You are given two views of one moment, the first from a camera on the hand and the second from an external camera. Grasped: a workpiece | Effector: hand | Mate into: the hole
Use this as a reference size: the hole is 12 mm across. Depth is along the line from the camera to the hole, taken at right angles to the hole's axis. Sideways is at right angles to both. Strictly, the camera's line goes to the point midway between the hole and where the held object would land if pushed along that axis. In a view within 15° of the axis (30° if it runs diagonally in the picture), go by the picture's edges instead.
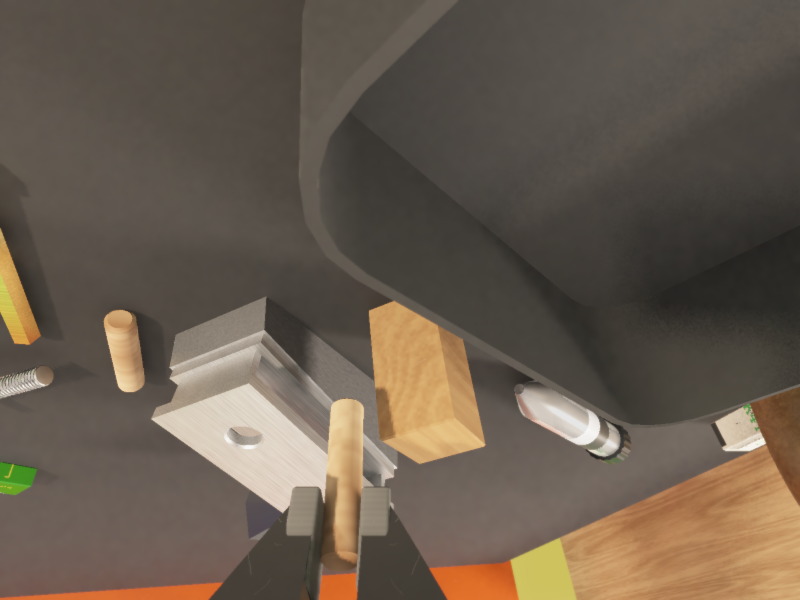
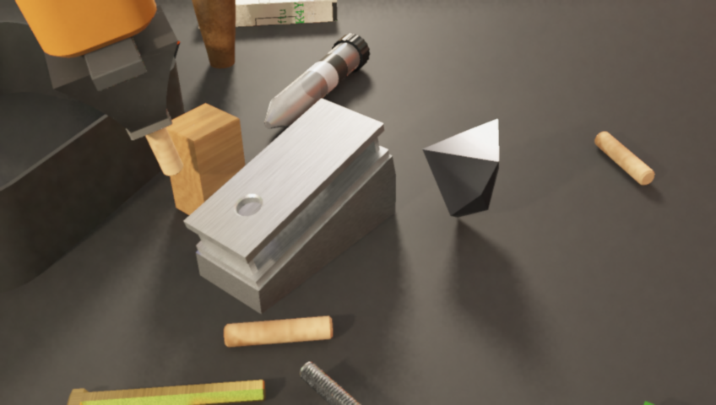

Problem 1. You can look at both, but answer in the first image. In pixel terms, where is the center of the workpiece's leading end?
[347, 405]

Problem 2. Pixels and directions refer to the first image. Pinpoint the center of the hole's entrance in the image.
[244, 437]

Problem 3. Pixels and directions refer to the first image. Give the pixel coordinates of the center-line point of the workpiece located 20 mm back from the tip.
[344, 465]

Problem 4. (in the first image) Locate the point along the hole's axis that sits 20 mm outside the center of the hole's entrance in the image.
[229, 493]

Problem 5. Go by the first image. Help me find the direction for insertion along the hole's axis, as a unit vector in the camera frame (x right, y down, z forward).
[0.00, -0.66, 0.75]

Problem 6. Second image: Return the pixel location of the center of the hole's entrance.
[248, 205]

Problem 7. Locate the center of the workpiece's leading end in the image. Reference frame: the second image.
[174, 170]

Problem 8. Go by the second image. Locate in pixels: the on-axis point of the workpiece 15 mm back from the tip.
[162, 145]

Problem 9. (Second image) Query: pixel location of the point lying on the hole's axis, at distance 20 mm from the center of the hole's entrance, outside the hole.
[235, 173]

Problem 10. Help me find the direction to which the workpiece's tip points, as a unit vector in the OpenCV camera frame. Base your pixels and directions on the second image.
[0.18, 0.71, 0.68]

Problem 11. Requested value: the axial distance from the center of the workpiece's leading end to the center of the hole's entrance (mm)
4.7

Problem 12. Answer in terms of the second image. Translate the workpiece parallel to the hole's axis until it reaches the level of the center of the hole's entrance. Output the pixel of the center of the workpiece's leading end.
[177, 177]

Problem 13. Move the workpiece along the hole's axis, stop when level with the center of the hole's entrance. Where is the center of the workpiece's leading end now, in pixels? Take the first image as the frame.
[348, 393]

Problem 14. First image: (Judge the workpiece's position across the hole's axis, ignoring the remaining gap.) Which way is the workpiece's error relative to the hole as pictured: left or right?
Right

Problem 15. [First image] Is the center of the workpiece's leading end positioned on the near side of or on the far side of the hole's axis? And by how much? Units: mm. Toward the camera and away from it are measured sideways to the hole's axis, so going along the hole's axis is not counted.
32.7 mm to the near side

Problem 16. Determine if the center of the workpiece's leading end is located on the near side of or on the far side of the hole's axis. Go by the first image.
near side

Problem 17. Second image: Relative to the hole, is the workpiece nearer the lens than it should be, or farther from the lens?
Farther

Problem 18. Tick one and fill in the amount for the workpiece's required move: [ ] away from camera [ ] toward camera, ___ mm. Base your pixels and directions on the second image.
Toward camera, 37.3 mm
